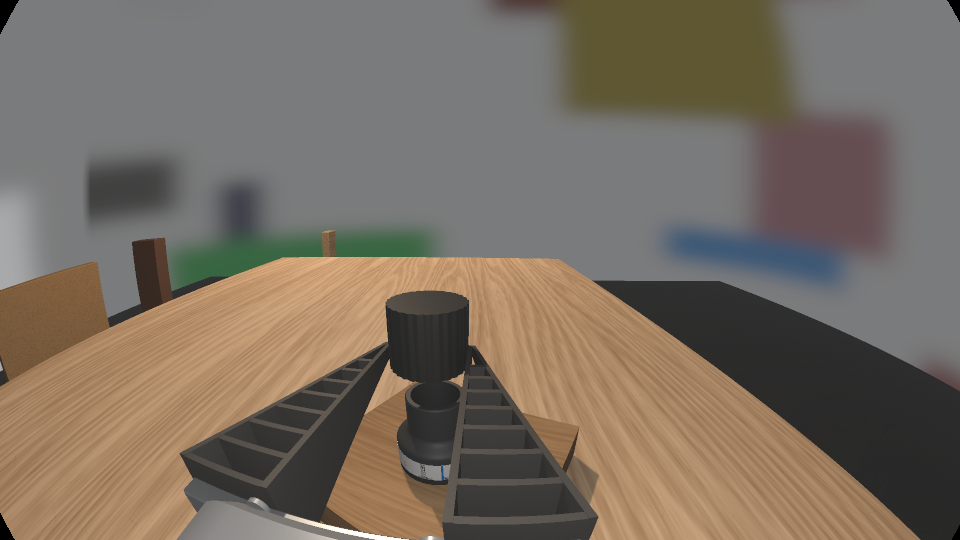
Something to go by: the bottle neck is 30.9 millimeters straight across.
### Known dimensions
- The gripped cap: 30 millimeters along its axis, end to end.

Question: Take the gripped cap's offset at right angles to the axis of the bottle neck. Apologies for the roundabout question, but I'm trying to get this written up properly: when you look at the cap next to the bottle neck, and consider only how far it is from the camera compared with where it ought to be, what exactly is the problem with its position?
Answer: It's too close to the camera
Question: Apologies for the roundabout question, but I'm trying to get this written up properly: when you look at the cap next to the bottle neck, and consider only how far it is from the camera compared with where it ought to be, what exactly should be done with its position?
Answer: Move it farther from the camera
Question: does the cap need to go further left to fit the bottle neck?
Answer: no
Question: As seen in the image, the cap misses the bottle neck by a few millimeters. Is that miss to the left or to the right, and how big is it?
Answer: To the left, 2.2 mm
